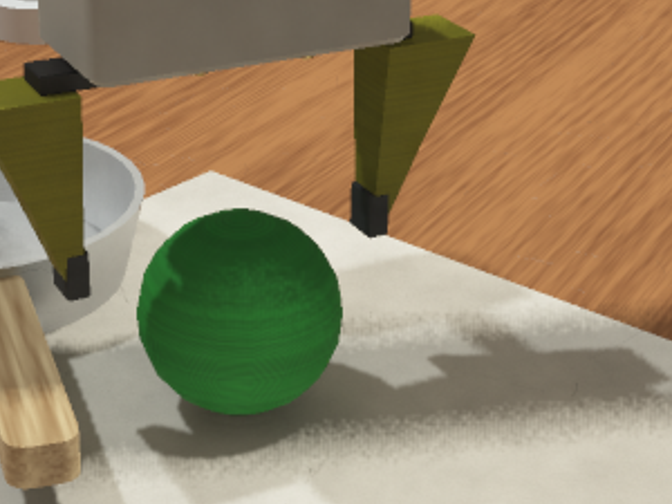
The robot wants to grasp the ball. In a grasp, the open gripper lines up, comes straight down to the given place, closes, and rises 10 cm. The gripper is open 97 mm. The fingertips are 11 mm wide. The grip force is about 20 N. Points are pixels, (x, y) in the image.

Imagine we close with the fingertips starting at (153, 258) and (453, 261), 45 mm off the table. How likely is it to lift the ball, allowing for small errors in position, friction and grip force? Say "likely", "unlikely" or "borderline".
borderline
